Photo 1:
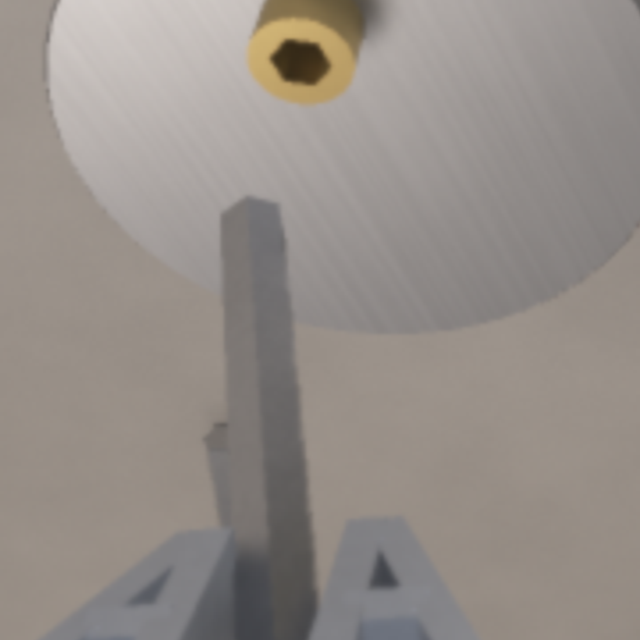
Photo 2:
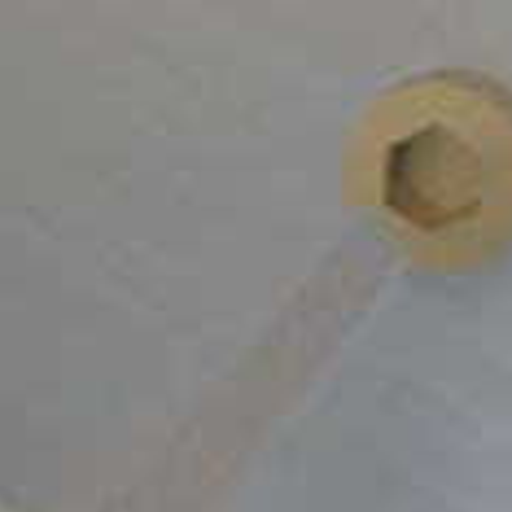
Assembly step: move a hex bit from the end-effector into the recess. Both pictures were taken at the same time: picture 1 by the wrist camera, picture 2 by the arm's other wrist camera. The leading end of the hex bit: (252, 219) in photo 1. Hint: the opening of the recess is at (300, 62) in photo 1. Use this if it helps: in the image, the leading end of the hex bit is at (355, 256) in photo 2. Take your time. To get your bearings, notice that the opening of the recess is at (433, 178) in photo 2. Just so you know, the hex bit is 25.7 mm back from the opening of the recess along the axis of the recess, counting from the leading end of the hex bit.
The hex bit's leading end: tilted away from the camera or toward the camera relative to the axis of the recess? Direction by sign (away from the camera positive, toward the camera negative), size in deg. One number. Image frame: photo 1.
10

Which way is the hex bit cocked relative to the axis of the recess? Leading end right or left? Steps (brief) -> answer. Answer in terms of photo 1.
Leading end at (252, 219)
30 mm back along its center line: (267, 441)
If it were straight, that would be at (175, 471)
The difference has a component of 78.5 px right
At about 12.2 px/mm, that's 78.5 / 12.2 = 6.4 mm
Its rear end leans asin(6.4 / 30) = 12° that way, so its leading end points left
So: Left

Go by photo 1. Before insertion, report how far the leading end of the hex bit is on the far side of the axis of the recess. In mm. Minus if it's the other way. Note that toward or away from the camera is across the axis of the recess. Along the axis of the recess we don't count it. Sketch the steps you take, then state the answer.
Photo 1: leading end at (252, 219), recess at (300, 62)
Photo 2: leading end at (355, 256), recess at (433, 178)
Let g be the gap along the axis, d the offset away from photo 1's camera, and s the offset to the right in photo 1
s ≈ -0.1 mm
In photo 1 it looks 16.4 mm out along the axis: 0.64 g + 0.77 d = 16.4
In photo 2 it looks 0.0 mm across the axis (down is positive): -0.88 d - 0.47 s = 0.0
Solving: g = 25.6 mm, d = 0.1 mm
So: 0.1

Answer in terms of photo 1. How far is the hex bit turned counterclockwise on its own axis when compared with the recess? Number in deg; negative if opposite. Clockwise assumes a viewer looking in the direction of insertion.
-18
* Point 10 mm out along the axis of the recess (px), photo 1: (283, 118)
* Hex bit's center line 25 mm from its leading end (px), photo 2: (171, 476)
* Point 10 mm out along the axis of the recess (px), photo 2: (405, 206)
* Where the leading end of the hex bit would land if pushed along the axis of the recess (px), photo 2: (434, 177)
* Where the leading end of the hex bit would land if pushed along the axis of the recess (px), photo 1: (299, 62)
